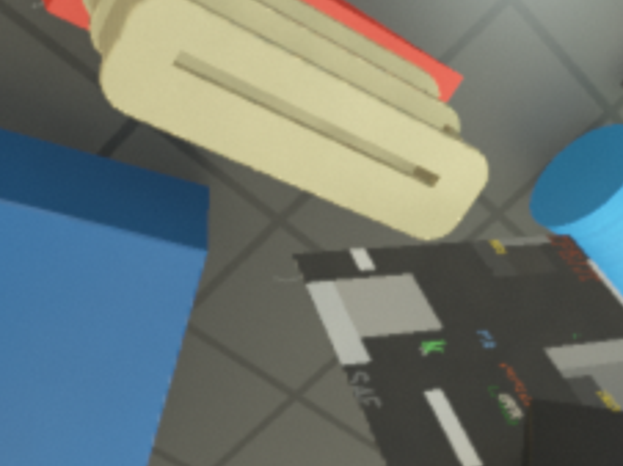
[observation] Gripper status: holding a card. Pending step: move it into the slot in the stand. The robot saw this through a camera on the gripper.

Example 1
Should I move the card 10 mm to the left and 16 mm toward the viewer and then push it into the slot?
Not yet. Swing the card's back end 3 deg to the left and 5 deg away from the viewer, pivoting on its tip. Roll it 28 deg clockwise, as seen from its back end. Then make that move, and push it straight in.
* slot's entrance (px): (319, 126)
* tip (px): (439, 244)
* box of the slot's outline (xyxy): [172, 49, 441, 188]
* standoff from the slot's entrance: 27 mm
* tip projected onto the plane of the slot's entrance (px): (398, 168)
